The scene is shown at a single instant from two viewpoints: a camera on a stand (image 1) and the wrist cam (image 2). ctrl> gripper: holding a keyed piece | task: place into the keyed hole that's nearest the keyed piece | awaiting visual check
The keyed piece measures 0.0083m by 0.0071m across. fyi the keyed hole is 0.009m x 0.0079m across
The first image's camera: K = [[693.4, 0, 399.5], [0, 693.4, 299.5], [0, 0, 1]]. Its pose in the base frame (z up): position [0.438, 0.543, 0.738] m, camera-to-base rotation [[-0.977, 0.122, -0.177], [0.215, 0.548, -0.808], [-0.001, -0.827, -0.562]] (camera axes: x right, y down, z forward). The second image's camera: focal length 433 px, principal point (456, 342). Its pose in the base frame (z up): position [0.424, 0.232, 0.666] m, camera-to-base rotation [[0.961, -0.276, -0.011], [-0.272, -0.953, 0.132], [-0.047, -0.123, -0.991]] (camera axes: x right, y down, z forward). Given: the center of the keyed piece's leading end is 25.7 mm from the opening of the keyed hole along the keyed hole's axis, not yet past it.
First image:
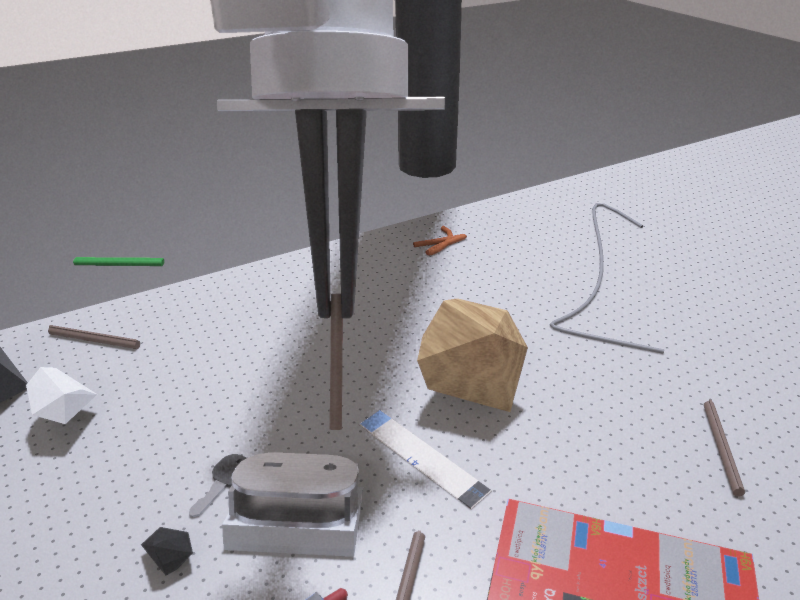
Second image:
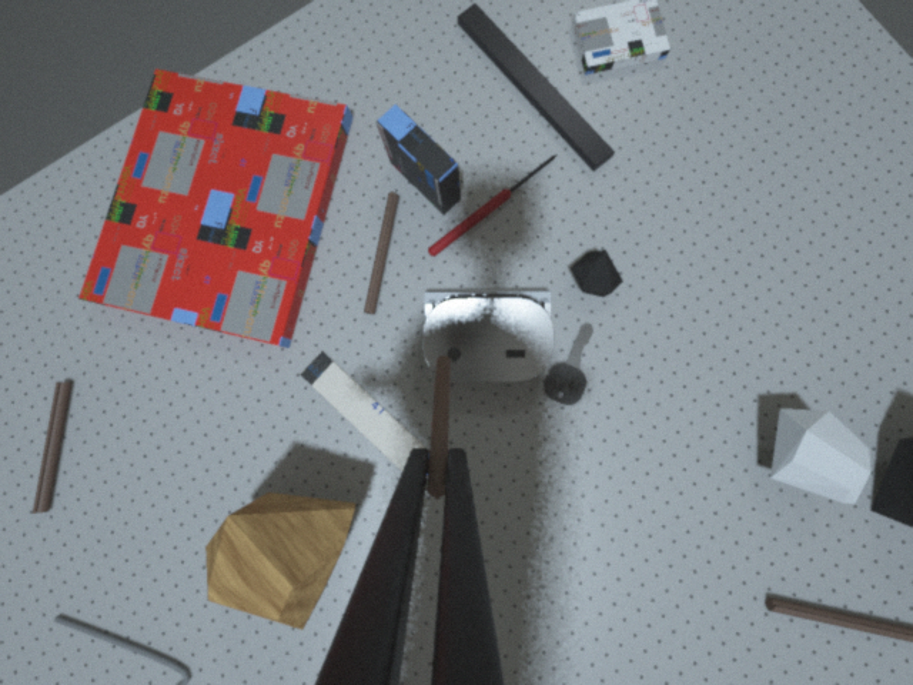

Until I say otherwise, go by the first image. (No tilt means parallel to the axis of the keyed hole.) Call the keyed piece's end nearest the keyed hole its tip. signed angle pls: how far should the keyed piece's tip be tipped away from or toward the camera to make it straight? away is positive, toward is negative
+18°

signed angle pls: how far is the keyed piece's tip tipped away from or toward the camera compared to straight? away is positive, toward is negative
-18°

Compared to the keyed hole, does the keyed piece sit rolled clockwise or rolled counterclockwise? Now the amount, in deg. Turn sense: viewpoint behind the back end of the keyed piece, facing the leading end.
1 degree clockwise

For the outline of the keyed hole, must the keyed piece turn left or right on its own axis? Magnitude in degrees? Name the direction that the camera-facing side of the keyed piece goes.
1 degree right

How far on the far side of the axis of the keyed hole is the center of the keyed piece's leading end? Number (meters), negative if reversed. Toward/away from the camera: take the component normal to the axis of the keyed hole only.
-0.0038

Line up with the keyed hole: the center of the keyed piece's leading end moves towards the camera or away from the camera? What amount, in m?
0.0038 m away

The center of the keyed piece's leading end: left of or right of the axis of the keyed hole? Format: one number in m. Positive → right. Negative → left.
0.0034
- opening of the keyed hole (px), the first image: (330, 467)
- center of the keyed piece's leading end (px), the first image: (335, 429)
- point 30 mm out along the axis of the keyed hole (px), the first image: (329, 419)
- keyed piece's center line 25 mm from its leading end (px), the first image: (336, 385)
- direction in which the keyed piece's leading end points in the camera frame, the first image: [0.00, 1.00, -0.09]
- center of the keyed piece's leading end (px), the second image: (443, 361)
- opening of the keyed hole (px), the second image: (454, 354)
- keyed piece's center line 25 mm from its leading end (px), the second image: (442, 392)
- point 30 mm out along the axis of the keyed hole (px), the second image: (451, 370)
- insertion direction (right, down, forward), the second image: [0.04, -0.23, 0.97]
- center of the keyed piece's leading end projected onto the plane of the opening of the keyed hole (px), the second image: (446, 348)
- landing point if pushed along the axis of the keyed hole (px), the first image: (335, 470)

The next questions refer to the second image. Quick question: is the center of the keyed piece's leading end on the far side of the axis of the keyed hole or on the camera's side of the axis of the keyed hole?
camera's side

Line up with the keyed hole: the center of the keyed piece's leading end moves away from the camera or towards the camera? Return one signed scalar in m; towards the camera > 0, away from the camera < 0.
-0.0023

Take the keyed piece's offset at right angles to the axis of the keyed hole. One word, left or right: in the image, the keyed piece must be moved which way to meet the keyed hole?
right

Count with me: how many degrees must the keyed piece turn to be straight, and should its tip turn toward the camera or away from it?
17 degrees, away from the camera.

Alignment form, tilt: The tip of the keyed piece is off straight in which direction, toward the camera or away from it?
The tip is off straight by 17° toward the camera.
